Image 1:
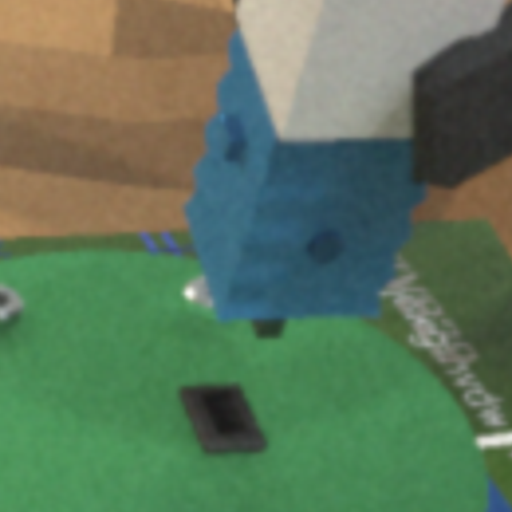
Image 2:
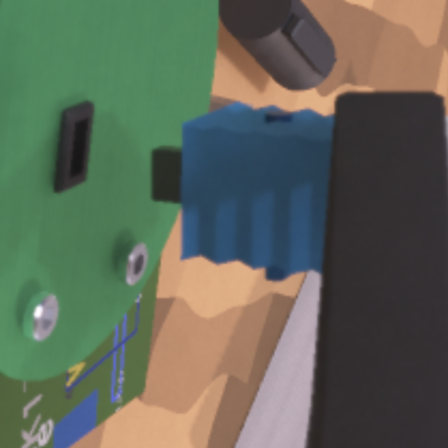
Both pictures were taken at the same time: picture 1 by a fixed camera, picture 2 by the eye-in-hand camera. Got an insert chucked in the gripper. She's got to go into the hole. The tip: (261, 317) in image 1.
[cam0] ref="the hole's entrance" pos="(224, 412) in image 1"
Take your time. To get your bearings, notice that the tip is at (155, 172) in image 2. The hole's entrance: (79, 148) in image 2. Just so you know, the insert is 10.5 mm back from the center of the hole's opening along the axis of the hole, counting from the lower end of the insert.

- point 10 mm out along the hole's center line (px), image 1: (246, 323)
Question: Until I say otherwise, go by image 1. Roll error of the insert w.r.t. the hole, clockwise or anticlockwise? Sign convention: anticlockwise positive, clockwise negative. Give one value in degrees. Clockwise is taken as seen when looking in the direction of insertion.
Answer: -2
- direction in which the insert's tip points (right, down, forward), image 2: [-0.95, -0.08, 0.32]
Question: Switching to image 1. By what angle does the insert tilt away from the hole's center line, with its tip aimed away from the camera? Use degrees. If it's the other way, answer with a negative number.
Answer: 7
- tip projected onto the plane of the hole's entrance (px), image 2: (73, 151)
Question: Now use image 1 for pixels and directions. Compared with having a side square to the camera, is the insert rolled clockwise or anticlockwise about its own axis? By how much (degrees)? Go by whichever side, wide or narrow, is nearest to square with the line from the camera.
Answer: 25° anticlockwise
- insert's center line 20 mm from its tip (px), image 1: (321, 135)
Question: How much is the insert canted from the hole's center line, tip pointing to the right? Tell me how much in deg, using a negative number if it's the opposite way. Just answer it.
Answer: -3
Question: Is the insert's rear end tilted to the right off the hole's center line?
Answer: yes
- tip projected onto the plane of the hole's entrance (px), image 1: (236, 410)
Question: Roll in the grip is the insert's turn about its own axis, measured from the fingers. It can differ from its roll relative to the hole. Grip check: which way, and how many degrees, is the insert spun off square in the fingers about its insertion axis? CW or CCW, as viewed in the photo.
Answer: CW 26°
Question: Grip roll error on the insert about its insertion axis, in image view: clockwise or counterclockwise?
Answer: clockwise
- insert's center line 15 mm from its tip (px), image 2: (280, 186)
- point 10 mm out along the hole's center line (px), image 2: (157, 167)
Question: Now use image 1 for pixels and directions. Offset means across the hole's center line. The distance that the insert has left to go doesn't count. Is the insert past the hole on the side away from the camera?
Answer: Yes
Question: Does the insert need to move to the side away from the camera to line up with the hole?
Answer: No
